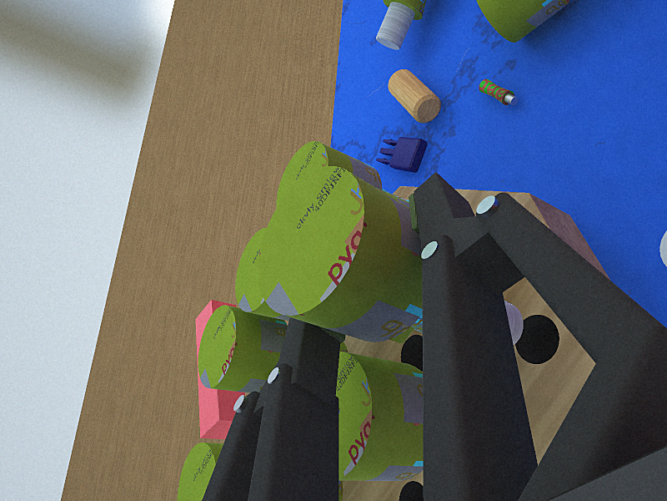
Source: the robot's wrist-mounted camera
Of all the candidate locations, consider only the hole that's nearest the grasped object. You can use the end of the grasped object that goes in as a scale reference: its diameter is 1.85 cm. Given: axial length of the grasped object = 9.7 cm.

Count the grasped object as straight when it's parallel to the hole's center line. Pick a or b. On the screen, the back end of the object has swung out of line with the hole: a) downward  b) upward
b
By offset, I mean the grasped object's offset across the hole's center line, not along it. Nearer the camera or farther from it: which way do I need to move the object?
Nearer the camera.
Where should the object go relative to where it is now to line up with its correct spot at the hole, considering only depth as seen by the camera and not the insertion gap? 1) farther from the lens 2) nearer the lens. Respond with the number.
2
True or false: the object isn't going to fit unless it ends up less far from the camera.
True
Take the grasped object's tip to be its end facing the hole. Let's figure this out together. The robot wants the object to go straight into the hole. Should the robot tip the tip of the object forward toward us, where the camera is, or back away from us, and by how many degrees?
Forward toward us, 5 degrees.
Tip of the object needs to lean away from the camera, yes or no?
No
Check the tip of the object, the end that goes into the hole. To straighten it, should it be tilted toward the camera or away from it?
Toward the camera
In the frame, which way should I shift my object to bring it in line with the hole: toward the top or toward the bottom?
bottom
